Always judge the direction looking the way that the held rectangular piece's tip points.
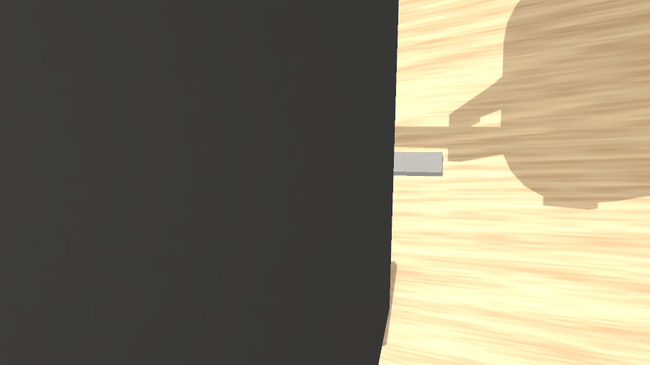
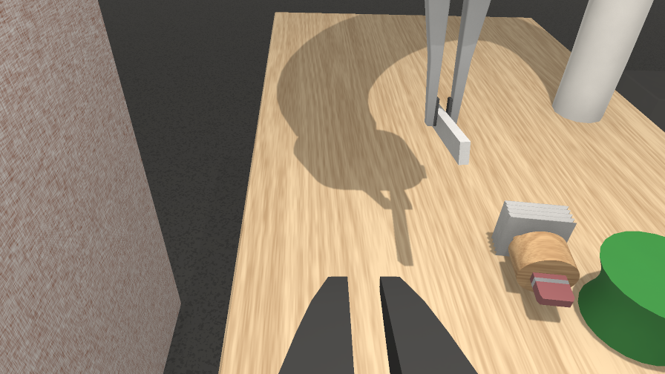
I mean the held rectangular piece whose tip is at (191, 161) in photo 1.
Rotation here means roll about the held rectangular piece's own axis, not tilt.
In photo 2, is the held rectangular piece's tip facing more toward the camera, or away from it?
toward
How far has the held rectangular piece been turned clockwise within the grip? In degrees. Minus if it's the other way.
5
